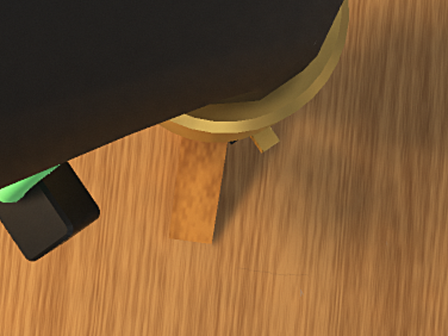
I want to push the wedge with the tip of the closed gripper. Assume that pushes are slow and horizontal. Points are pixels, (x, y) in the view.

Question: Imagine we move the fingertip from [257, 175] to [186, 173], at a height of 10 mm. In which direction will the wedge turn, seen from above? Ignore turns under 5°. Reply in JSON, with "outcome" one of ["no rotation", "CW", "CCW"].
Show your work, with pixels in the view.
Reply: In the view, it goes mostly left.
The center of mass is at [201, 155].
The push's line passes below the center of mass.
Pushing left, below the center of mass, turns it clockwise.
Answer: {"outcome": "CW"}
